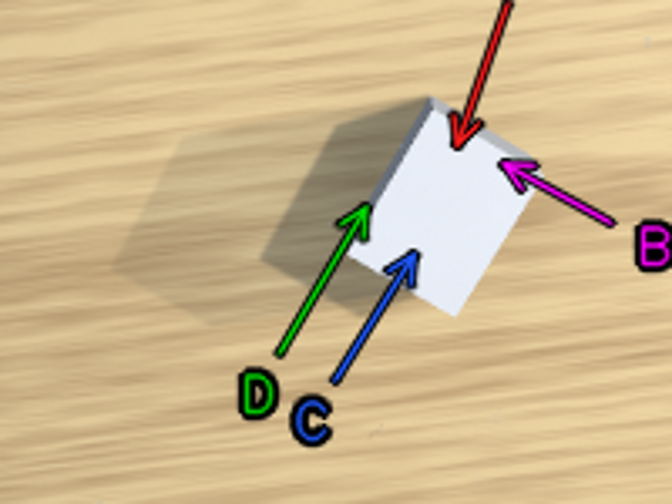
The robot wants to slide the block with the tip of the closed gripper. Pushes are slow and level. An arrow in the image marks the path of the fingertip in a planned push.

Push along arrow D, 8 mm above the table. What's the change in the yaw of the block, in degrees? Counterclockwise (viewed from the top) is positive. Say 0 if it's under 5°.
-33
